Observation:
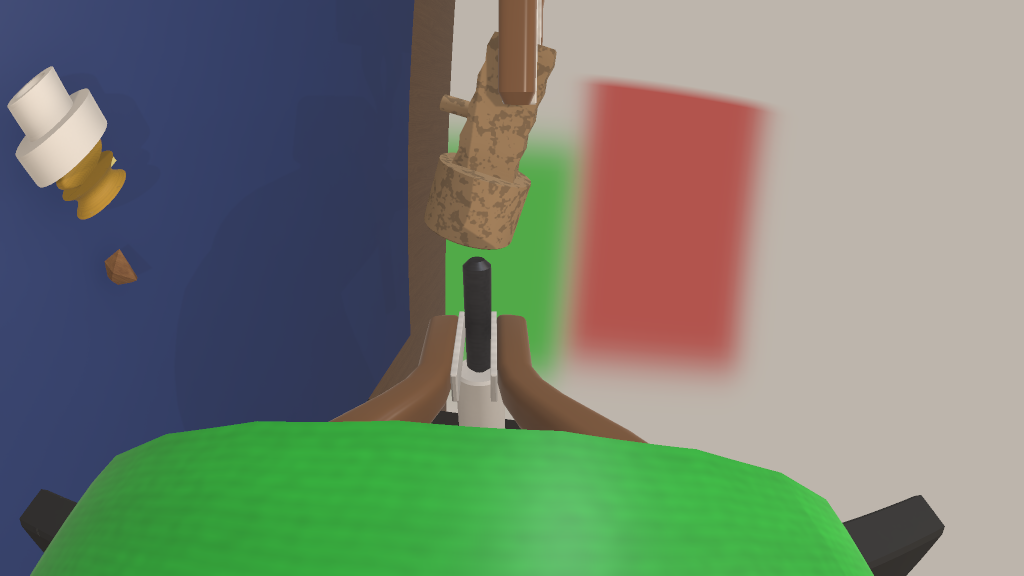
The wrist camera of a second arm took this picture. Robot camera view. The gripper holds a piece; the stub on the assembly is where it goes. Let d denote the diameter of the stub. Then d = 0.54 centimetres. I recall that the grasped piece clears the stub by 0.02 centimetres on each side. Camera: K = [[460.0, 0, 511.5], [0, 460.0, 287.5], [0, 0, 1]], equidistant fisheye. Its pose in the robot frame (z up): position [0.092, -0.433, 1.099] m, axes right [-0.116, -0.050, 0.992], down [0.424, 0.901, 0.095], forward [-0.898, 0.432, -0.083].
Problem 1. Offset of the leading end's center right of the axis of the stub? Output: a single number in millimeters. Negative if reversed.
-2
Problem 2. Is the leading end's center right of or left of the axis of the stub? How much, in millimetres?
2 mm left
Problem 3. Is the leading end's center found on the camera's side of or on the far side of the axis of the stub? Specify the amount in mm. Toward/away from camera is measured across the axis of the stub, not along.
1 mm to the far side
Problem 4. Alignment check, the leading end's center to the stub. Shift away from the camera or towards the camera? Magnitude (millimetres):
1 mm towards
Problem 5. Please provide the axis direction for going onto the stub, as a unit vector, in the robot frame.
[0.00, 1.00, 0.04]
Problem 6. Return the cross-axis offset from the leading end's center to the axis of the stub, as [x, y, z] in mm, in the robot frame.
[1.0, -0.1, 1.8]
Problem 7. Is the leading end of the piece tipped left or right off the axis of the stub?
left
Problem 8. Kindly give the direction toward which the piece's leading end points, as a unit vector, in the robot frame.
[-0.01, 0.97, -0.26]
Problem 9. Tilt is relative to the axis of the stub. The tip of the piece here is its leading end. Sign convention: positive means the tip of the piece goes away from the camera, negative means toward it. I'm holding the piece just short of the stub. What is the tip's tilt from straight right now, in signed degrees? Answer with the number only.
4
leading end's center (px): (467, 228)
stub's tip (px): (476, 259)
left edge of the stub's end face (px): (468, 259)
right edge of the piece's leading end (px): (510, 239)
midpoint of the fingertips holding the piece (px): (522, 102)
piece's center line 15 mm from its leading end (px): (490, 152)
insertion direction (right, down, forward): [-0.01, 0.90, 0.43]
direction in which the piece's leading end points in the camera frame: [-0.30, 0.84, 0.45]
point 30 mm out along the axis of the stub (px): (474, 96)
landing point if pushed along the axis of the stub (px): (468, 257)
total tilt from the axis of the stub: 17°
